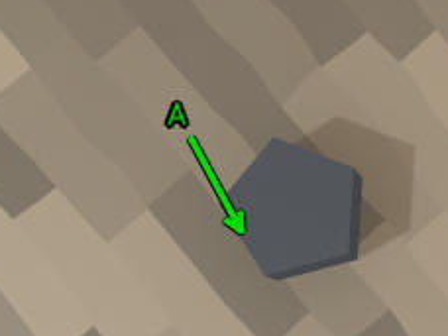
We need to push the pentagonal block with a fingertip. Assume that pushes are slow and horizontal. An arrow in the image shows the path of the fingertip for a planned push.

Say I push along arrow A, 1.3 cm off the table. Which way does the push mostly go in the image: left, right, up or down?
down

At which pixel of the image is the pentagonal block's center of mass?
(297, 211)

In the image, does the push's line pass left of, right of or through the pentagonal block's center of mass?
Left of it

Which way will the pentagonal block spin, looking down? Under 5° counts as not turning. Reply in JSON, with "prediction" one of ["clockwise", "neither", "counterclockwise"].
{"prediction": "counterclockwise"}
